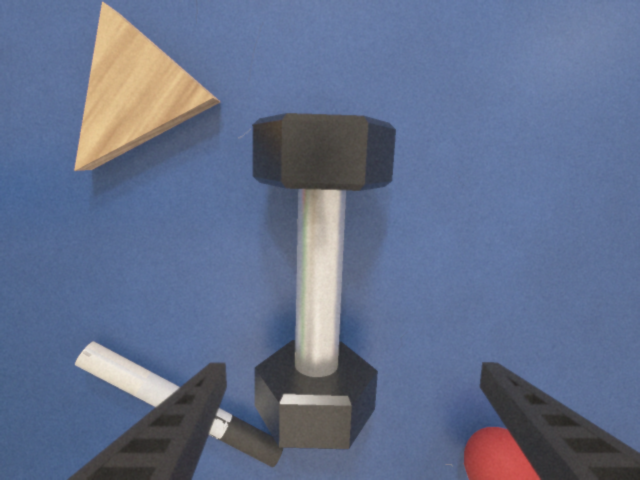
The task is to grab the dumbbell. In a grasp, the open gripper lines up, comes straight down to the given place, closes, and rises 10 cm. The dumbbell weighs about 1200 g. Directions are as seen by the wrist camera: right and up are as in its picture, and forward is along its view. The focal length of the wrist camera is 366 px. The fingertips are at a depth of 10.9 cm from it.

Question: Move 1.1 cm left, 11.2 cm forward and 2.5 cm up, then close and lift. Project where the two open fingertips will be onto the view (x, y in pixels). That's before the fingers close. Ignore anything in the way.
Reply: (256, 265) and (382, 265)

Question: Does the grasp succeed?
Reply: Yes

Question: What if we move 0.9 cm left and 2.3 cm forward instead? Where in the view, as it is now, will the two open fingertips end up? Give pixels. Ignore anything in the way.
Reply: (219, 351) and (429, 351)

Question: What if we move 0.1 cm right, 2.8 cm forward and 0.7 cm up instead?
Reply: (247, 329) and (450, 329)

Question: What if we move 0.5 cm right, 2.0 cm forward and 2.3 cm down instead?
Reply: (254, 417) and (469, 417)

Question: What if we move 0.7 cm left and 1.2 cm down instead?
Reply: (203, 416) and (457, 416)

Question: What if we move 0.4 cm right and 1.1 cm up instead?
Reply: (239, 339) and (494, 339)

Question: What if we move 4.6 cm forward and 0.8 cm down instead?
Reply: (254, 352) and (432, 352)
